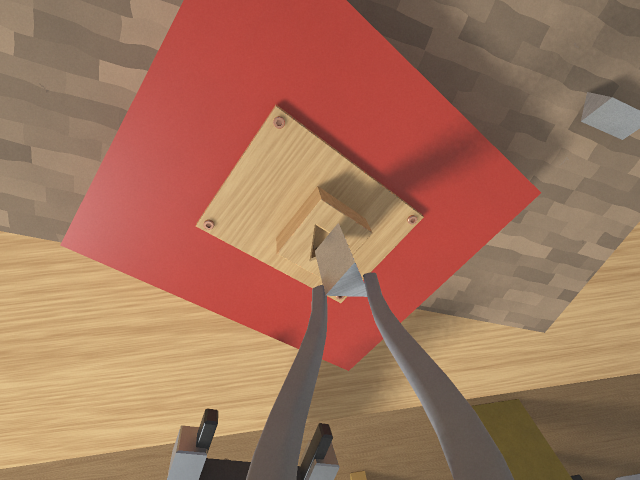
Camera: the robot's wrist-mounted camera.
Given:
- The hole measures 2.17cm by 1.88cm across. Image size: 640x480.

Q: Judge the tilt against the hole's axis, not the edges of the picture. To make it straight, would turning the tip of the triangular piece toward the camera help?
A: Yes

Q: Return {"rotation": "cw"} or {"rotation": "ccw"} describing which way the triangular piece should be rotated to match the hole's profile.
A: {"rotation": "ccw"}

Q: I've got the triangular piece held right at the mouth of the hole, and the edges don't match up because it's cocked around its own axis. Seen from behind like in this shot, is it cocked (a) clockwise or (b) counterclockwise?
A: a

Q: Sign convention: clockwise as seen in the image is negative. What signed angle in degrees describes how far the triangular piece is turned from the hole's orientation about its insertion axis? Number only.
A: -30

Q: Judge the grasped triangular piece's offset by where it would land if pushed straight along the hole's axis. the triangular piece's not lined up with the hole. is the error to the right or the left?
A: to the right

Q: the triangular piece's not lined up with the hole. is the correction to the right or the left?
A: to the left

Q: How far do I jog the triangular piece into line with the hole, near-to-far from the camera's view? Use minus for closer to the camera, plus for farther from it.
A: +4.2 mm

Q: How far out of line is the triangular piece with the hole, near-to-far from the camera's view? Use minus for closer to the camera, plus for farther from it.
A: -4.2 mm

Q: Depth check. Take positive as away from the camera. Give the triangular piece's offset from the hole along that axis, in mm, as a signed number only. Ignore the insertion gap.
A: -4.2
